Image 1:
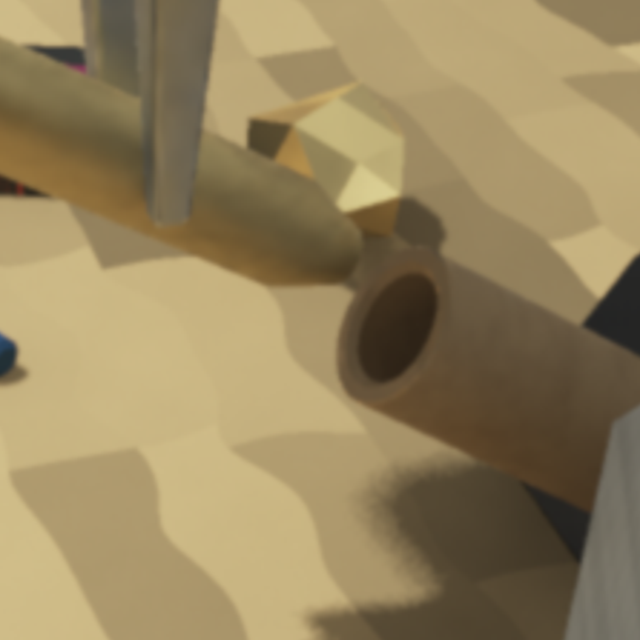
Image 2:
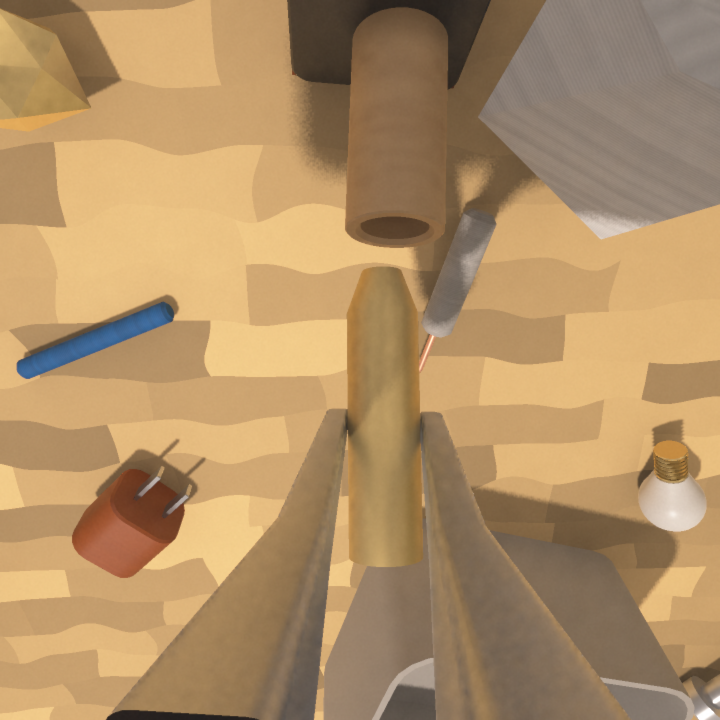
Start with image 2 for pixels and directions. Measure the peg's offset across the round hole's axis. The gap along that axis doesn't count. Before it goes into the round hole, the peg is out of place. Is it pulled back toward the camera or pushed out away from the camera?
Pulled back
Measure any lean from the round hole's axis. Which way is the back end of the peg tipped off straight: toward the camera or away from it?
The back end is tipped away from the camera.
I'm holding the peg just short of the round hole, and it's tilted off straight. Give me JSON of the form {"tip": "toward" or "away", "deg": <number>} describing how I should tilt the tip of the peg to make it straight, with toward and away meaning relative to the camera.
{"tip": "away", "deg": 2}
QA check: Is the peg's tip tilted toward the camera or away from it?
The tip is tilted 2° toward the camera.
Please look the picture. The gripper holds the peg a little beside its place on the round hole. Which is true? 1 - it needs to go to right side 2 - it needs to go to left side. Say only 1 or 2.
1
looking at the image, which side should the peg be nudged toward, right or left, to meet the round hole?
right
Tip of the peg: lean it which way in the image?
Right
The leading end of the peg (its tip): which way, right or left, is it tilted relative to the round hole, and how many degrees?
Left, 3°
